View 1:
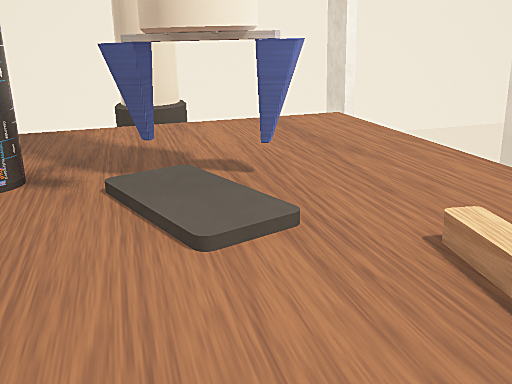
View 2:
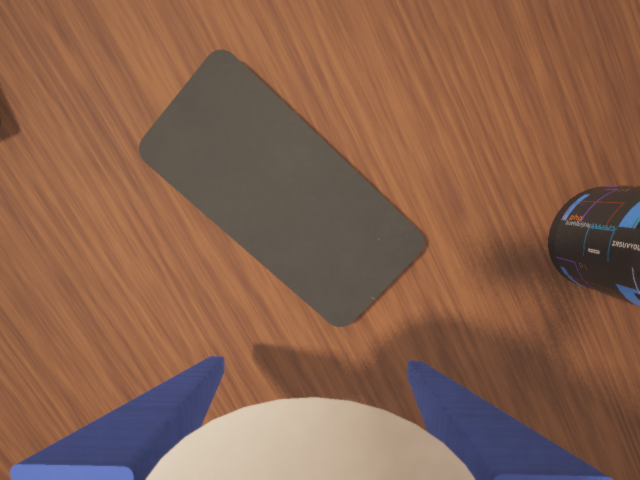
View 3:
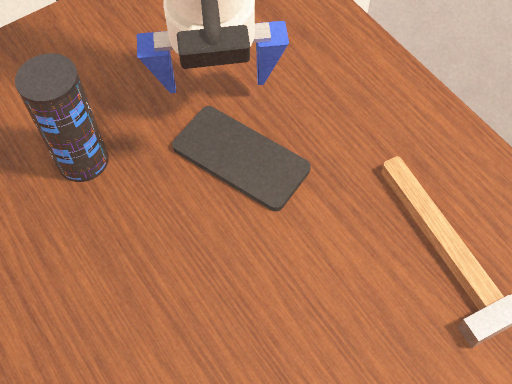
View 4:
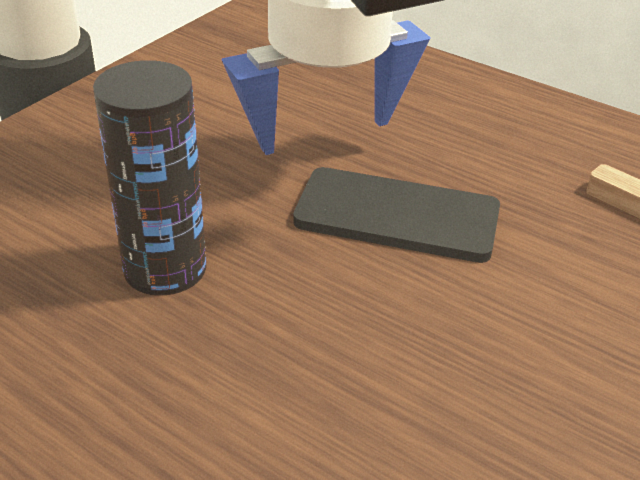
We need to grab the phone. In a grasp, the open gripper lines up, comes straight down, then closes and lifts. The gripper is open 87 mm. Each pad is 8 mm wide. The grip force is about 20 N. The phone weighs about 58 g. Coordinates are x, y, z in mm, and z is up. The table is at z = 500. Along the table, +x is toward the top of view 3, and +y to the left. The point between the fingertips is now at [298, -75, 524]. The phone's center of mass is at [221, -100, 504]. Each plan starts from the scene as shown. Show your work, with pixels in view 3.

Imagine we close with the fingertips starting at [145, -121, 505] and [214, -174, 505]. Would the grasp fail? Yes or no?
Open fingertips: [260, 221] and [312, 161]
Their height above the table: 5 mm
Way in: clear.
The fingers overlap it by 3 mm from their tips.
Width at the pads: 64 mm
Once gripped, the pads press on it head-on.
Weight: about 58 g
Center of mass: [240, 156], 63 mm horizontally from the middle of where it's gripped
The pads can hold that.
Answer: No

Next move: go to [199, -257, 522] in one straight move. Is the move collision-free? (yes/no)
Path of the gripper's tip: [216, 86] to [397, 164]
Height above the table: 24 mm to 22 mm
Nothing is in the way.
Answer: yes
